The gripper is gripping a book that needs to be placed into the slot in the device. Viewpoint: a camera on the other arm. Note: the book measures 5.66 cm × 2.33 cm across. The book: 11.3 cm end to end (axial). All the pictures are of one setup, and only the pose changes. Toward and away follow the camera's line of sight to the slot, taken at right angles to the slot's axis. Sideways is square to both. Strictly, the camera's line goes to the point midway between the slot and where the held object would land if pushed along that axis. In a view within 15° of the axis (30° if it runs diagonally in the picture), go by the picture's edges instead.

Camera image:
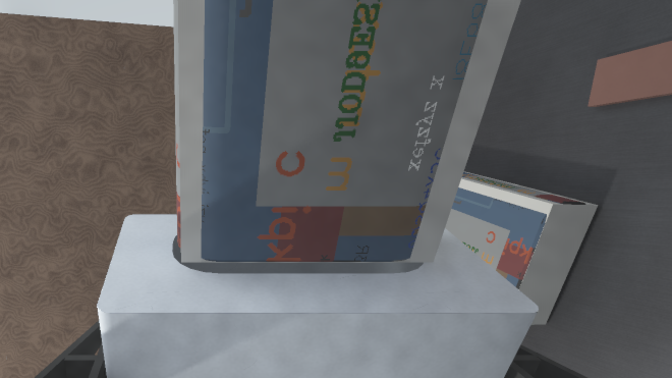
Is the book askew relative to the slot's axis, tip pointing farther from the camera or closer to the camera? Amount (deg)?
0 deg
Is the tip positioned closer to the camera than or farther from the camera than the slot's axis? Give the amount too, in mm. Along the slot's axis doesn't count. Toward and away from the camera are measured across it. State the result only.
0.0 mm
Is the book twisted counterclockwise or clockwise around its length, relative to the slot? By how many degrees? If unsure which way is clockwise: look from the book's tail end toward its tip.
0 deg

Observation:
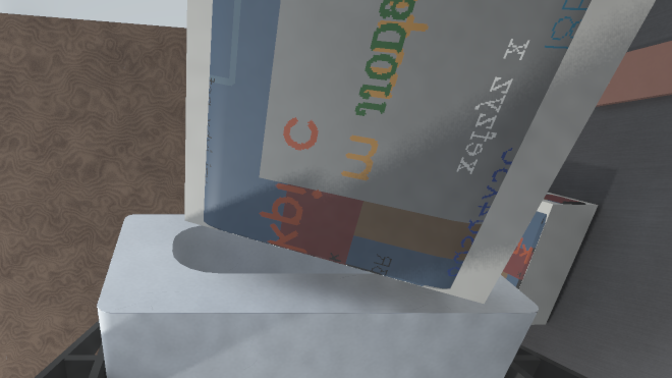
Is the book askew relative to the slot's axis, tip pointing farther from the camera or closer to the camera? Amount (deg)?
Farther, 5 deg
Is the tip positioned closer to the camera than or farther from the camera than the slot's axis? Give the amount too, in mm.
Closer, 12.0 mm
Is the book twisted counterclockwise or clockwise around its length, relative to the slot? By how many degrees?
Clockwise, 28 deg

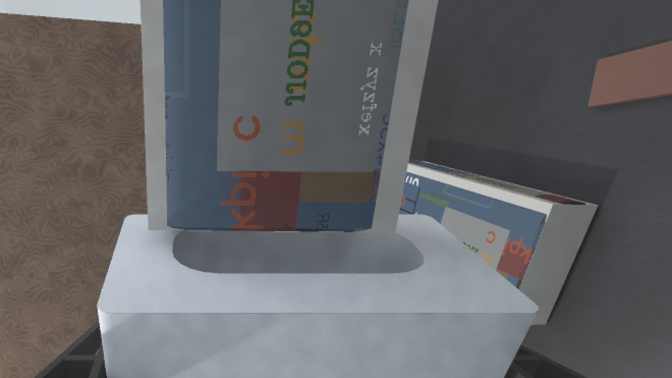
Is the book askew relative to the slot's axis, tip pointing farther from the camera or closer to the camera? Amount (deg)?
Closer, 9 deg
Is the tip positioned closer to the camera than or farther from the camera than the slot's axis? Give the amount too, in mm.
Farther, 4.1 mm
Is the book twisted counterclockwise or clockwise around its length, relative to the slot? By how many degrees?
Clockwise, 2 deg

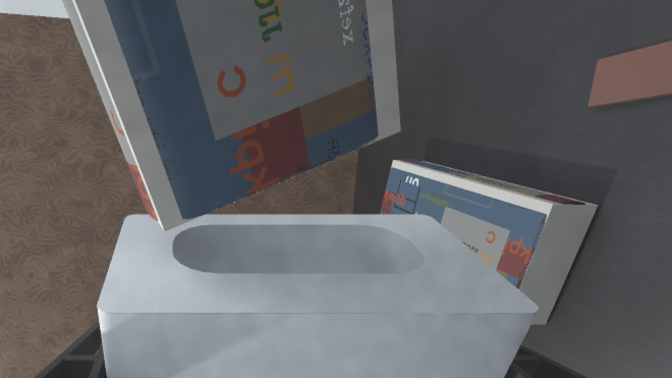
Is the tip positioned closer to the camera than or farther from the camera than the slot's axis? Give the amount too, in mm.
Farther, 2.7 mm
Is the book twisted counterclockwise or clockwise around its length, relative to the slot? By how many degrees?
Counterclockwise, 17 deg

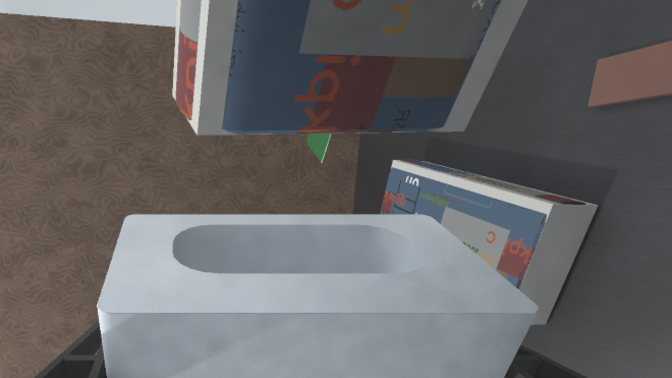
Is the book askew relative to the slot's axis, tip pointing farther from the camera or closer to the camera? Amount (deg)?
Farther, 7 deg
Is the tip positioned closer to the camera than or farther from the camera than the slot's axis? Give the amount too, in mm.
Closer, 0.7 mm
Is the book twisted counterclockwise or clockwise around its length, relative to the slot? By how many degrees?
Counterclockwise, 14 deg

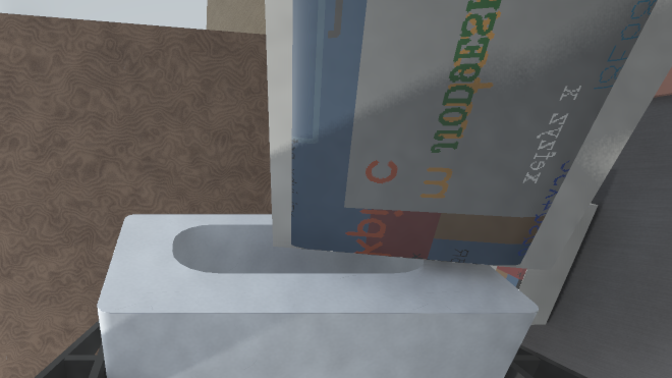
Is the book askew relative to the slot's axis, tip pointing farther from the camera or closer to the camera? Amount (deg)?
Farther, 16 deg
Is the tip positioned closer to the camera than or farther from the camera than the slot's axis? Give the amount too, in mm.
Farther, 8.9 mm
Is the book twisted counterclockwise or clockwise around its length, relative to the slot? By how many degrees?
Clockwise, 19 deg
